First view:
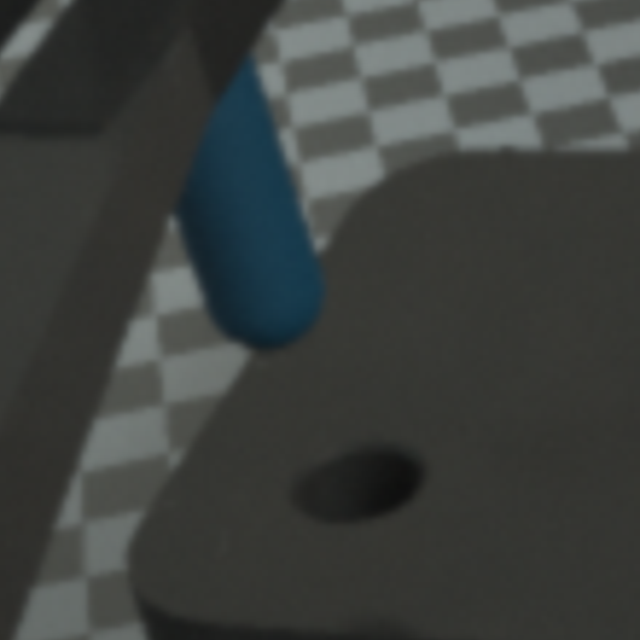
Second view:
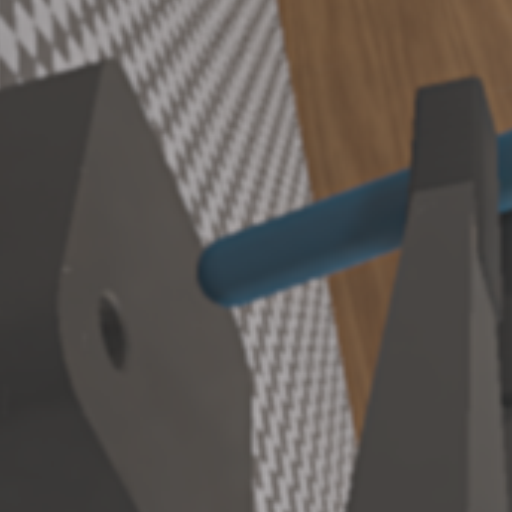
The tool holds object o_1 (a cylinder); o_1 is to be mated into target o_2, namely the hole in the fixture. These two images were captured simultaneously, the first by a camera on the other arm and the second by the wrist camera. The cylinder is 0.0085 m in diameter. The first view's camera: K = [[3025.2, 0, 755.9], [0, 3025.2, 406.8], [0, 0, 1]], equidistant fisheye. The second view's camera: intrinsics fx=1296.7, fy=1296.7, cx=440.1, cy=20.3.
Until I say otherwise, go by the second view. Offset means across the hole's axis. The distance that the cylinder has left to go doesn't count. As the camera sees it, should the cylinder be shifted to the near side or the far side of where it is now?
the far side

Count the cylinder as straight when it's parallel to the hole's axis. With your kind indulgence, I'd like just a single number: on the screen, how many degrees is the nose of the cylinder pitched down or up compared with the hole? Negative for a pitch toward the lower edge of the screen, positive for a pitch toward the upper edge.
-5°

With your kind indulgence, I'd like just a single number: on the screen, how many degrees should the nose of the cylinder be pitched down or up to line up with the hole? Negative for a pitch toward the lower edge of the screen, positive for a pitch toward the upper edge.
+5°

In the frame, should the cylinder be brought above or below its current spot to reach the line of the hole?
Below

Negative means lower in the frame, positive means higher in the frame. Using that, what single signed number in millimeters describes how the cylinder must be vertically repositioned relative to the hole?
-2.9 mm

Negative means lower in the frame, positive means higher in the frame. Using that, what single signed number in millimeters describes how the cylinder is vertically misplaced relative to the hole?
+2.9 mm

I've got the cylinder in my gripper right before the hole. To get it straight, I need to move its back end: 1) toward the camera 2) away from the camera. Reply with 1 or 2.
2

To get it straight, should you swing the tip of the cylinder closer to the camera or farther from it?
closer

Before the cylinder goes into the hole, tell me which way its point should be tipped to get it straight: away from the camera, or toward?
Toward
